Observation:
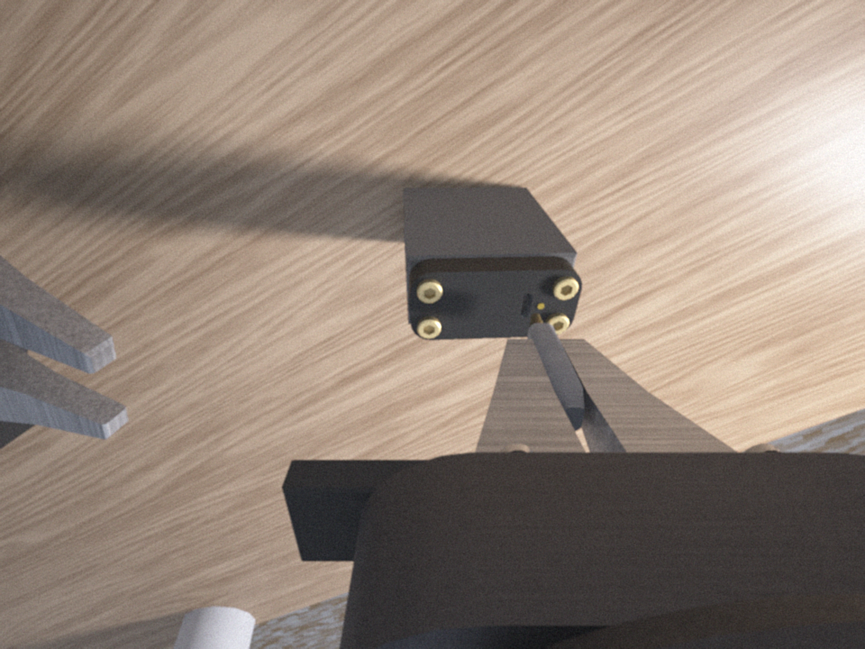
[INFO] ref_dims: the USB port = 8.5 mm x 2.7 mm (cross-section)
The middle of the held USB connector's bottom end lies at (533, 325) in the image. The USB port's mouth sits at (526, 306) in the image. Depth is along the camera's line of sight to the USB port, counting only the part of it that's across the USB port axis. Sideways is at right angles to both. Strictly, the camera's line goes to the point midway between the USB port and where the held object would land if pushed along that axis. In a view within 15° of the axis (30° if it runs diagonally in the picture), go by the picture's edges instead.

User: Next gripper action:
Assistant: Tilt the held USB connector's tail end 7° further from the camera, pivoting on its tip. Move the held USB connector 1.1 mm nearer to the camera. Then push it straight in.
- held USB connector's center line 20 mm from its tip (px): (551, 367)
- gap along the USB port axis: 8.1 mm
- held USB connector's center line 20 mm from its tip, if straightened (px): (555, 373)
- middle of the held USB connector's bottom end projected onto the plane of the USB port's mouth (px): (526, 309)
